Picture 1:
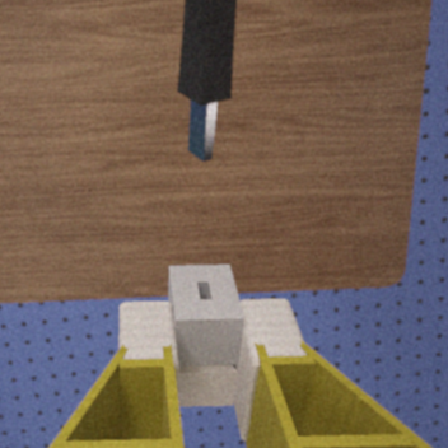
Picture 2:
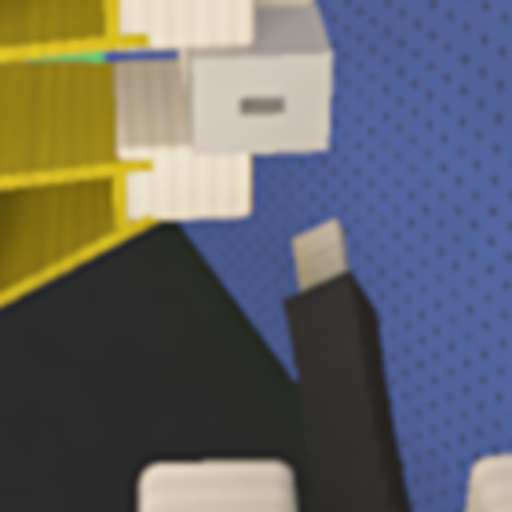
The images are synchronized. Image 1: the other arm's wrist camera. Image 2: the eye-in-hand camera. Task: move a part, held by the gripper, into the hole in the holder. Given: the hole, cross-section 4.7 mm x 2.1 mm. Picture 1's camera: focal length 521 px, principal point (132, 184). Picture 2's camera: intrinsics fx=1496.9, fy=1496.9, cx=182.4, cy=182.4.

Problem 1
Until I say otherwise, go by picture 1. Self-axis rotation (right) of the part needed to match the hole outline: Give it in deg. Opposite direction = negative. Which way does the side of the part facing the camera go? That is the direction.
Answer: -29

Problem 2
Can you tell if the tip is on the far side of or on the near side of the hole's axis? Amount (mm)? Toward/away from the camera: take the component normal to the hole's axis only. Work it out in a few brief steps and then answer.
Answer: Picture 1: tip at (199, 155), hole at (204, 290)
Picture 2: tip at (318, 235), hole at (261, 105)
Let g be the gap along the axis, d the offset away from picture 1's camera, and s the offset to the right in picture 1
s ≈ -2.2 mm
In picture 1 it looks 20.4 mm out along the axis: 0.75 g + 0.66 d + 0.01 s = 20.4
In picture 2 it looks 2.4 mm across the axis (right is positive): 0.93 d - 0.36 s = 2.4
Solving: g = 25.7 mm, d = 1.7 mm
Final answer: far side, 1.7 mm

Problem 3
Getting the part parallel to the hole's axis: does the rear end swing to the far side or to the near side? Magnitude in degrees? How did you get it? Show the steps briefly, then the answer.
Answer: Tip at (199, 155)
20 mm back along its center line: (208, 25)
If it were straight, that would be at (207, 23)
The difference has a component of 1.6 px to the near side
At about 1.79 px/mm, that's 1.6 / 1.79 = 0.9 mm
Its rear end leans asin(0.9 / 20) = 3° that way, so its tip points to the far side
Final answer: far side, 3°
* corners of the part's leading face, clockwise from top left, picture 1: (187, 150), (196, 148), (212, 159), (203, 162)
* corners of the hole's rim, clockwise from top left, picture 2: (238, 98), (284, 95), (284, 113), (238, 115)
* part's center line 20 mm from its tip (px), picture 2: (343, 388)
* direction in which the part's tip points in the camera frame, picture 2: [-0.02, -0.55, 0.84]
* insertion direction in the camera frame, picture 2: [-0.07, -0.54, 0.84]
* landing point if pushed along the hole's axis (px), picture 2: (281, 88)
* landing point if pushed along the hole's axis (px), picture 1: (192, 283)
